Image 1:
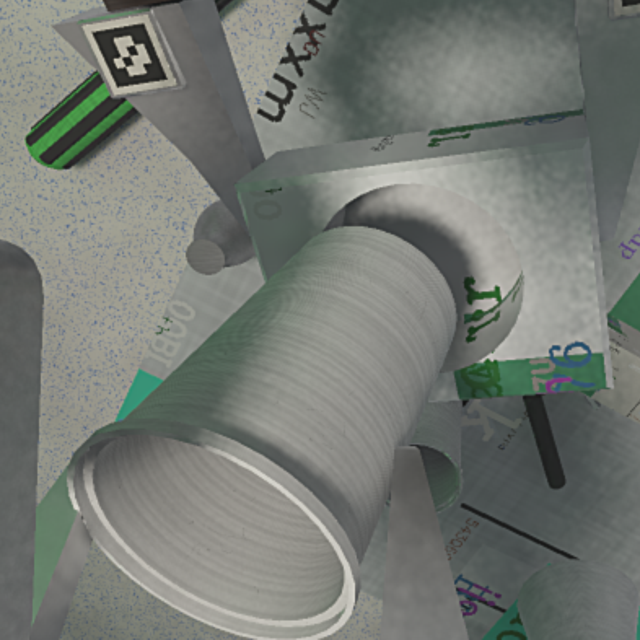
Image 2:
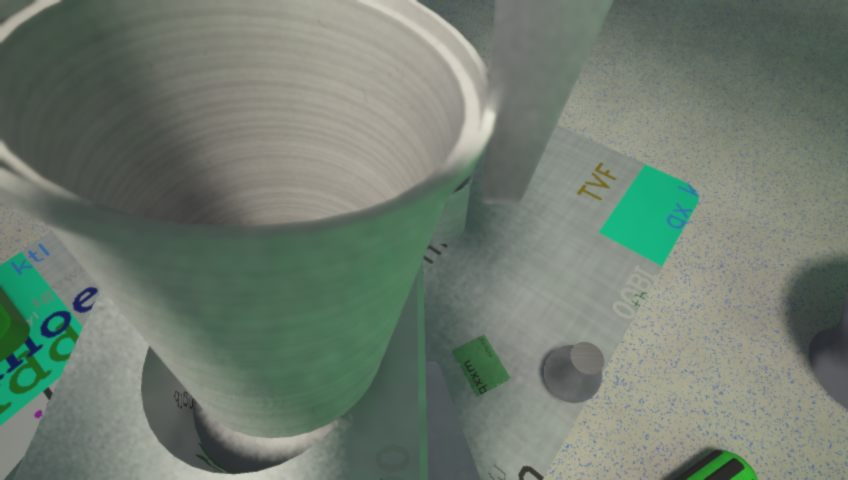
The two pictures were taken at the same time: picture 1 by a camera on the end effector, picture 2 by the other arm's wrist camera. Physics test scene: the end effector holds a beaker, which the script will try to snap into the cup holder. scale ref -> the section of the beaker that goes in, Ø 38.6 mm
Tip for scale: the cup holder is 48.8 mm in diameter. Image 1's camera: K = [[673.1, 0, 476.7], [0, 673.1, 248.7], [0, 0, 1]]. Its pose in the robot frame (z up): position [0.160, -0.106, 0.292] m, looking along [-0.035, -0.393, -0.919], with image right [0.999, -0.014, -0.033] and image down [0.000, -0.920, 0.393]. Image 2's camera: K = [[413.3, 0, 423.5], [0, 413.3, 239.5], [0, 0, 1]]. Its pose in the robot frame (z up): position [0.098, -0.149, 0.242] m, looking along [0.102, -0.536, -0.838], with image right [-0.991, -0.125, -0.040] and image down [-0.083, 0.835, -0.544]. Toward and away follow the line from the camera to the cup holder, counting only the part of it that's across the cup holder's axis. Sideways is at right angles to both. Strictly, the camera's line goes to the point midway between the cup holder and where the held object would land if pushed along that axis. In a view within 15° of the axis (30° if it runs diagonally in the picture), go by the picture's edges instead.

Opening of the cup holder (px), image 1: (417, 284)
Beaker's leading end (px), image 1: (372, 303)
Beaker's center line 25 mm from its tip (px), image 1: (321, 378)
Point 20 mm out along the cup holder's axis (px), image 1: (399, 330)
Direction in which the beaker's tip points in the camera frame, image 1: [0.26, -0.50, 0.83]
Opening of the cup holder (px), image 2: (259, 348)
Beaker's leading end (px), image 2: (289, 337)
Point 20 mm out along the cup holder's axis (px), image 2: (226, 311)
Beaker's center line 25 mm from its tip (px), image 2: (282, 268)
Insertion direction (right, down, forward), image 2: [-0.03, 0.55, 0.83]
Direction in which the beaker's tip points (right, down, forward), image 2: [-0.20, 0.62, 0.76]
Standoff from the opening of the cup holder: 0.0080 m
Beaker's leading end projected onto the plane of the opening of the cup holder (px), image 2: (298, 349)
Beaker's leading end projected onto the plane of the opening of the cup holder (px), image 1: (380, 286)
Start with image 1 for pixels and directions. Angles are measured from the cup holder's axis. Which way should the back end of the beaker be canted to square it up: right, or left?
It should be canted right.
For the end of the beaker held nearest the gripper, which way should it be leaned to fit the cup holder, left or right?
right
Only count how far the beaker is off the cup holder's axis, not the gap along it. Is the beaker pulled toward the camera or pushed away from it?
pushed
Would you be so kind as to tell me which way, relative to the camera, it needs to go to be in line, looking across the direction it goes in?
Toward the camera
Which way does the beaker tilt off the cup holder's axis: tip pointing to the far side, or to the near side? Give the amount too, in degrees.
10° to the near side
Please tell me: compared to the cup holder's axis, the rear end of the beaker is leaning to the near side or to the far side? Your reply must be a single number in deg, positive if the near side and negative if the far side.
-10
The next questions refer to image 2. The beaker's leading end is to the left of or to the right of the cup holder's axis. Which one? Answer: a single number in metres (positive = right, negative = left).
0.0086
